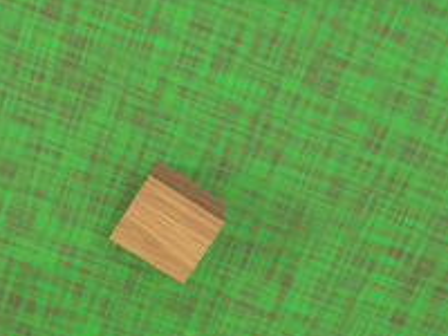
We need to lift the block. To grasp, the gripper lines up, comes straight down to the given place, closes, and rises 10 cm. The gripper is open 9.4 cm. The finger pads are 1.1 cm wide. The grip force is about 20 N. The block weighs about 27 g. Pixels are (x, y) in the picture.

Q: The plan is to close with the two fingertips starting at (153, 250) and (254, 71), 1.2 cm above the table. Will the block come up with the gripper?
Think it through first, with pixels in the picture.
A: Way in: clear.
The fingers overlap it by 2.5 cm from their tips.
Width at the pads: 3.2 cm
Once gripped, the pads press on it head-on.
Weight: about 27 g
Center of mass: (170, 219), 0.1 cm horizontally from the middle of where it's gripped
The pads can hold that.
Answer: Yes
